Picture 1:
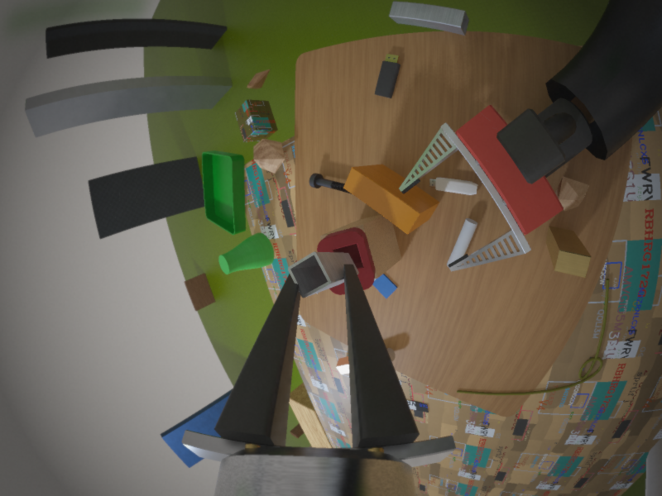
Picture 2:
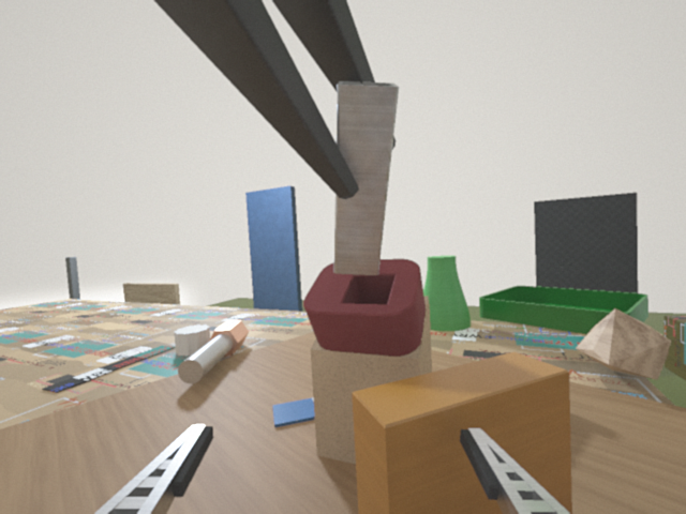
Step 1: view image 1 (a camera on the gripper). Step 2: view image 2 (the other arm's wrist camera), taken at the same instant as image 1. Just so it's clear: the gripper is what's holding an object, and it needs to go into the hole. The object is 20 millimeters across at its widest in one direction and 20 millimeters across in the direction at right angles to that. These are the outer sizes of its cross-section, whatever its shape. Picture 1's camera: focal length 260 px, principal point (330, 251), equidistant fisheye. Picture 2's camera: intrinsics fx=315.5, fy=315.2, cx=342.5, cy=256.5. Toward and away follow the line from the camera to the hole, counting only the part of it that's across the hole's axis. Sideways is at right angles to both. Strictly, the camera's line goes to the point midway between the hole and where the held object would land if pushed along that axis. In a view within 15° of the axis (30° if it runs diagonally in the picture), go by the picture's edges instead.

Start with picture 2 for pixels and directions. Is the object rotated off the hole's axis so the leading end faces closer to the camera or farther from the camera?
Farther
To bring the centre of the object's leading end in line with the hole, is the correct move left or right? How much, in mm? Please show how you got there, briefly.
Leading end at (356, 262), hole at (369, 288)
Gap along the axis ≈ 12.4 mm
Pushed straight in, it lands at (361, 283)
Its miss has a component of 6.1 px left
Scale that way ≈ 2.08 px/mm
Offset = 6.1 / 2.08 = 2.9 mm
So: Right, 2.9 mm
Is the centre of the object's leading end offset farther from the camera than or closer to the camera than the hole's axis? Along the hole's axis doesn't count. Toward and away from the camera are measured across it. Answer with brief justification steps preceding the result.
Picture 2: leading end at (356, 262), hole at (369, 288)
Picture 1: leading end at (343, 268), hole at (348, 258)
Let g be the gap along the axis, d the offset away from picture 2's camera, and s the offset to the right in picture 2
s ≈ -2.9 mm
In picture 2 it looks 13.1 mm out along the axis: 0.8 g + 0.6 d + 0.01 s = 13.1
In picture 1 it looks 9.3 mm out along the axis: 0.28 g + 0.87 d - 0.41 s = 9.3
Solving: g = 12.4 mm, d = 5.3 mm
So: Farther
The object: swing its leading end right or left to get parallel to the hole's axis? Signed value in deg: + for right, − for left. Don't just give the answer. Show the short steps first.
Leading end at (356, 262)
50 mm back along its center line: (363, 153)
If it were straight, that would be at (329, 156)
The difference has a component of 33.5 px right
At about 2.59 px/mm, that's 33.5 / 2.59 = 12.9 mm
Its rear end leans asin(12.9 / 50) = 15° that way, so its leading end points left
So: 15
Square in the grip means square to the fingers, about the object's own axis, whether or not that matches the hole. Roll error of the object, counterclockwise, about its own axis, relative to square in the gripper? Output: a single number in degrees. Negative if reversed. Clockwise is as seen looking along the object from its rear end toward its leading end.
29
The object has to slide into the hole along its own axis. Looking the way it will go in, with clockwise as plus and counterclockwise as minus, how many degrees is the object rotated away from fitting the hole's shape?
-16°
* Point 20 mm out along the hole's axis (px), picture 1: (345, 264)
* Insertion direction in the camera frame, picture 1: [0.19, -0.22, 0.96]
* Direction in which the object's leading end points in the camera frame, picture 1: [0.31, 0.01, 0.95]
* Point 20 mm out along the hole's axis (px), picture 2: (360, 252)
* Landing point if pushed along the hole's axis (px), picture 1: (345, 264)
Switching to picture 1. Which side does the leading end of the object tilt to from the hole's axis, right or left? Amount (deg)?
Right, 12 degrees
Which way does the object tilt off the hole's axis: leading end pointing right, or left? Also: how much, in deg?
Right, 12 degrees
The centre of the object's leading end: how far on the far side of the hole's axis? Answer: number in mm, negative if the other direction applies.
6.1
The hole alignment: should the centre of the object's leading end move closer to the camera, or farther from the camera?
Closer
